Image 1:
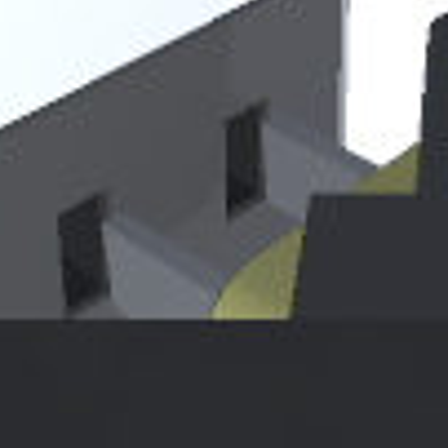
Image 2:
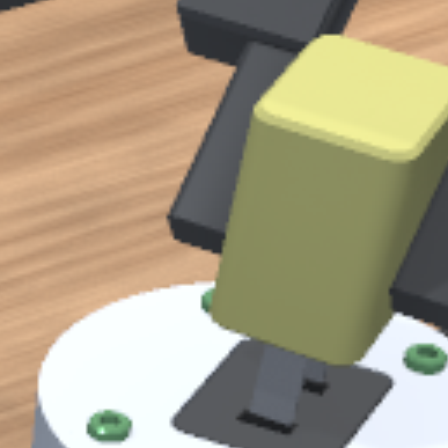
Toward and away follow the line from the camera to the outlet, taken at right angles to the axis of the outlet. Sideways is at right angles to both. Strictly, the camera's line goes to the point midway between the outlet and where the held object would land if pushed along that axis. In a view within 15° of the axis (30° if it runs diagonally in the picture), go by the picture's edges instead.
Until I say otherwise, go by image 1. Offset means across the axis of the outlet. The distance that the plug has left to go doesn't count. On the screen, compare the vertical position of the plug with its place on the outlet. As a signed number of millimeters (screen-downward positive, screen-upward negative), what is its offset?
-1 mm
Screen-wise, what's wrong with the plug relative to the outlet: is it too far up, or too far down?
It's too far up on the screen.
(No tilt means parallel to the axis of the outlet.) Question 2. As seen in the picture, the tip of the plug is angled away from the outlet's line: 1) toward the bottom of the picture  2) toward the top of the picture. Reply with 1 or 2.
1
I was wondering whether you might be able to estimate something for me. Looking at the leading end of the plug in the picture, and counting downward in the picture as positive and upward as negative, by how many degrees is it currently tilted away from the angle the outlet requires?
+4.0°
